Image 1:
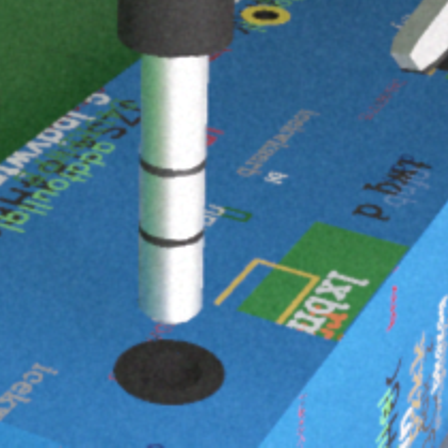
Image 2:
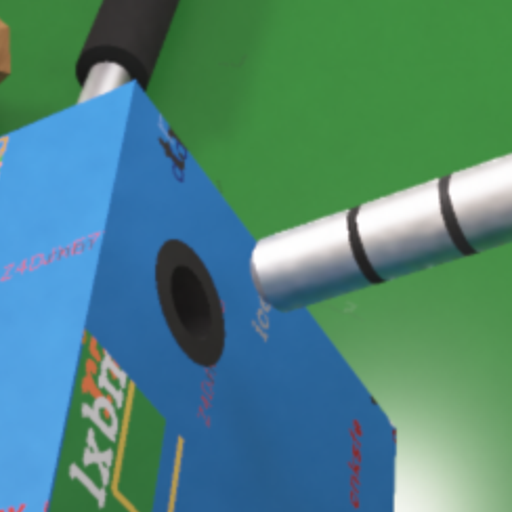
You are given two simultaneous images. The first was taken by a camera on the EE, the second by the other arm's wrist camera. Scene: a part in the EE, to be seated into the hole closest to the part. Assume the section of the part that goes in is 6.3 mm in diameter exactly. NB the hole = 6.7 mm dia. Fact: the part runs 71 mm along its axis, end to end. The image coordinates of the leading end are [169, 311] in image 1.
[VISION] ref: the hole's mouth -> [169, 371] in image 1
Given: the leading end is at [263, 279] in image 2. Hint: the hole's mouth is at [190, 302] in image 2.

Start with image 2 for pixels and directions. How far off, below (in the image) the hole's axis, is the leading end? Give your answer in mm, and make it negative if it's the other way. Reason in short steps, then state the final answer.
Leading end at [263, 279], hole at [190, 302]
Gap along the axis ≈ 6.9 mm
Pushed straight in, it lands at [191, 302]
Its miss has a component of 0.1 px toward the bottom of the picture
Scale that way ≈ 11.8 px/mm
Offset = 0.1 / 11.8 = 0.0 mm
Answer: 0.0

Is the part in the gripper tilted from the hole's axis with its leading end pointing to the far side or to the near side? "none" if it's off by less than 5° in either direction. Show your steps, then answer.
If it were straight, the part would be seen about 67° from end-on
It's seen about 67° from end-on
Its back end leans 67 - 67 = 0°
Answer: none
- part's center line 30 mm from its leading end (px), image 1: [175, 34]
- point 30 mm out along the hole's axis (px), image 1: [174, 100]
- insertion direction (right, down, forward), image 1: [0.00, 0.96, 0.29]
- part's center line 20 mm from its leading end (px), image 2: [499, 202]
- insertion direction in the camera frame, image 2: [-0.79, 0.28, 0.54]
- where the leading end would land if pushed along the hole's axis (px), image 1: [168, 371]
